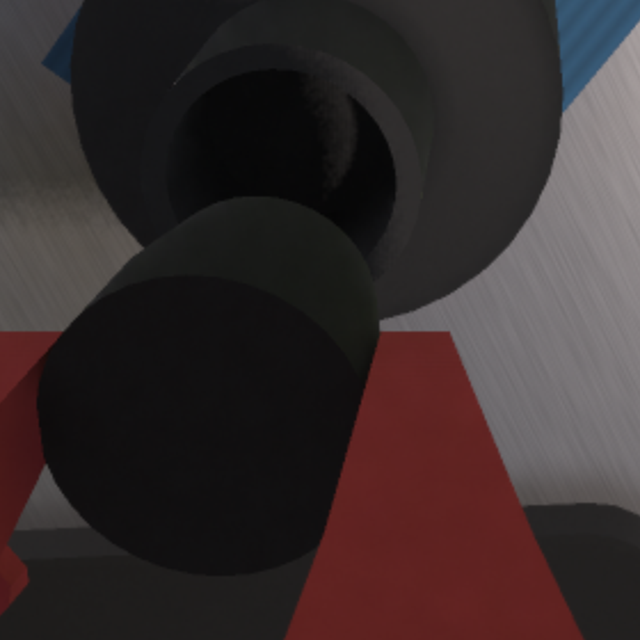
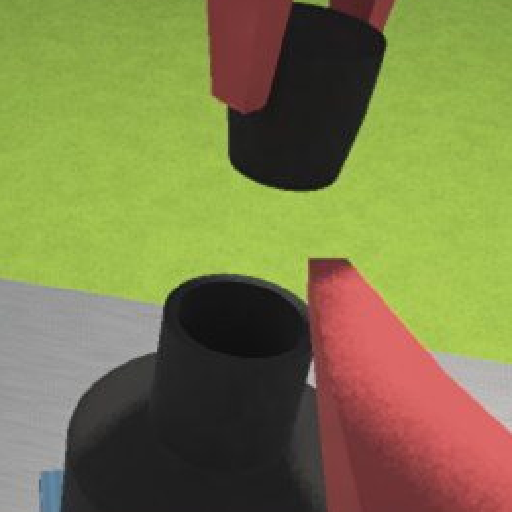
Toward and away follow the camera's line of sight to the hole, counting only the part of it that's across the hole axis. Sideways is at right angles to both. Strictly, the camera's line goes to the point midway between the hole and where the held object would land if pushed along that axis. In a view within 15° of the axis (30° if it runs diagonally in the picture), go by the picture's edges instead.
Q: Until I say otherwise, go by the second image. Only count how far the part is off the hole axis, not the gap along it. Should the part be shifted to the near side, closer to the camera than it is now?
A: Yes

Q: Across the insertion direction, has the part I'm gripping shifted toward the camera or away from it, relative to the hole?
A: It has shifted away from the camera.

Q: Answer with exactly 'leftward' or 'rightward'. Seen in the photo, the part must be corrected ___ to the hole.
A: leftward

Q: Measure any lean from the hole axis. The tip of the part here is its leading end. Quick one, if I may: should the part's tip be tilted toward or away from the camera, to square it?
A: Toward
